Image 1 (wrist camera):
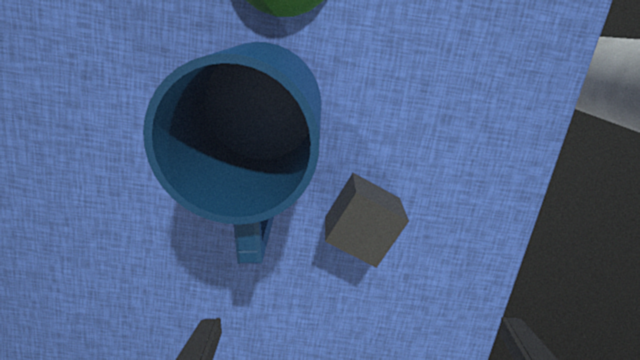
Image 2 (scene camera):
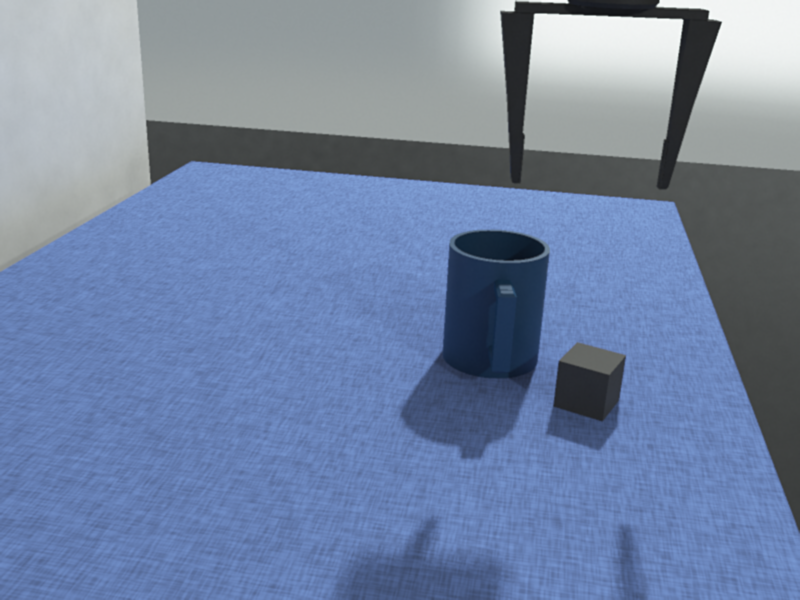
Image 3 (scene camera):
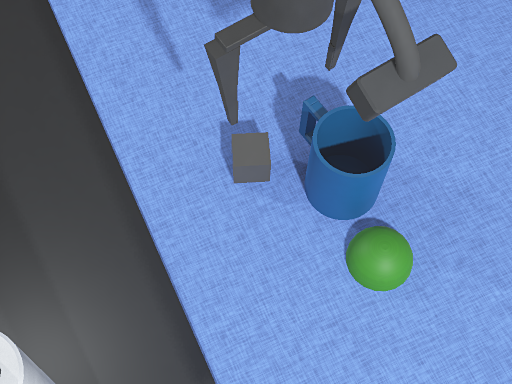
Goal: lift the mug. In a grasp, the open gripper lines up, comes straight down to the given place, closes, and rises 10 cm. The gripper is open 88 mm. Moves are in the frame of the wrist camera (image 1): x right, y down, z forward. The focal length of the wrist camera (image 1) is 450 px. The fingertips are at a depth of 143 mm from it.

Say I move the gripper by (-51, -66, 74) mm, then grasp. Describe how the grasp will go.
It's held firmly, and lifts cleanly.

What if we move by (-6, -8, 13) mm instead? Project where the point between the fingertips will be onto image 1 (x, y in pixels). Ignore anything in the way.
(339, 290)

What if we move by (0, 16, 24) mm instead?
(354, 346)
